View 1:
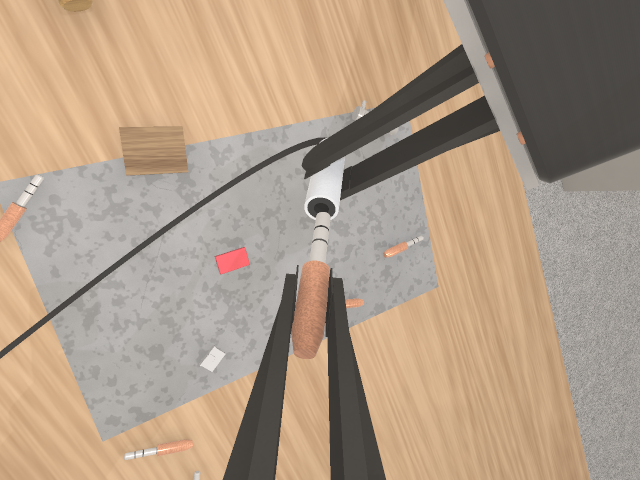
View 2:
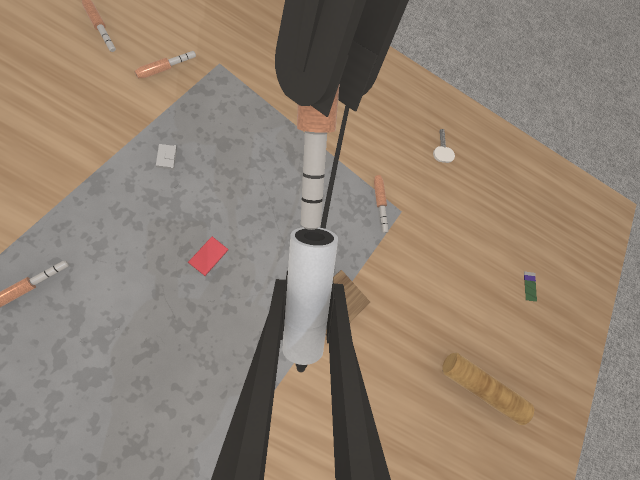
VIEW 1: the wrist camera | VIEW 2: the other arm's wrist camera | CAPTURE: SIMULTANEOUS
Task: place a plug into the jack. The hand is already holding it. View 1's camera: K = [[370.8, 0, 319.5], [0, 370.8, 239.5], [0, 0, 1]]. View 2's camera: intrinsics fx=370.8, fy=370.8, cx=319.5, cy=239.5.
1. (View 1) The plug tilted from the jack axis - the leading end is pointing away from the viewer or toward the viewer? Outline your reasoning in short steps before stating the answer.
Leading end at (323, 215)
50 mm back along its center line: (310, 314)
If it were straight, that would be at (307, 312)
The difference has a component of 2.3 px away from the viewer
At about 1.58 px/mm, that's 2.3 / 1.58 = 1.5 mm
Its tail end leans asin(1.5 / 50) = 2° that way, so its leading end points toward the viewer
Answer: Toward
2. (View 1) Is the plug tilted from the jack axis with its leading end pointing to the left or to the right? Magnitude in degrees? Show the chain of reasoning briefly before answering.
Leading end at (323, 215)
50 mm back along its center line: (310, 314)
If it were straight, that would be at (307, 312)
The difference has a component of 2.5 px to the right
At about 2.89 px/mm, that's 2.5 / 2.89 = 0.9 mm
Its tail end leans asin(0.9 / 50) = 1° that way, so its leading end points to the left
Answer: Left, 1 degree
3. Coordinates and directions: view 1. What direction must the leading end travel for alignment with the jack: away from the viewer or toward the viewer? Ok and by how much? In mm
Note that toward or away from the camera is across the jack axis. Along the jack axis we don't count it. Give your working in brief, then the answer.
View 1: leading end at (323, 215), jack at (321, 208)
View 2: leading end at (310, 226), jack at (314, 236)
Let g be the gap along the axis, d the offset away from view 1's camera, and s the offset to the right in view 1
s ≈ 1.5 mm
In view 1 it looks 2.9 mm out along the axis: 0.66 g + 0.75 d - 0.01 s = 2.9
In view 2 it looks -1.5 mm across the axis (right is positive): -0.76 d - 0.66 s = -1.5
Solving: g = 3.7 mm, d = 0.7 mm
Answer: Toward, 0.7 mm
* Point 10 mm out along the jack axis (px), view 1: (318, 224)
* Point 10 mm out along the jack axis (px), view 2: (317, 207)
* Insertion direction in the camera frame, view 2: [-0.10, 0.90, 0.43]
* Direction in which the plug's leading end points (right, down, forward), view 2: [-0.06, 0.90, 0.43]
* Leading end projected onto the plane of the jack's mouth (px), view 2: (309, 236)
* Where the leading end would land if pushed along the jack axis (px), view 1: (324, 210)
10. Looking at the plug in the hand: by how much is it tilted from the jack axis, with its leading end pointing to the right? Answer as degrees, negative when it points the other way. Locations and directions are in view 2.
+2
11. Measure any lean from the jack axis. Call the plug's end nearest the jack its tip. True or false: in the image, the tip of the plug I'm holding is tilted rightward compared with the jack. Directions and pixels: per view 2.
True
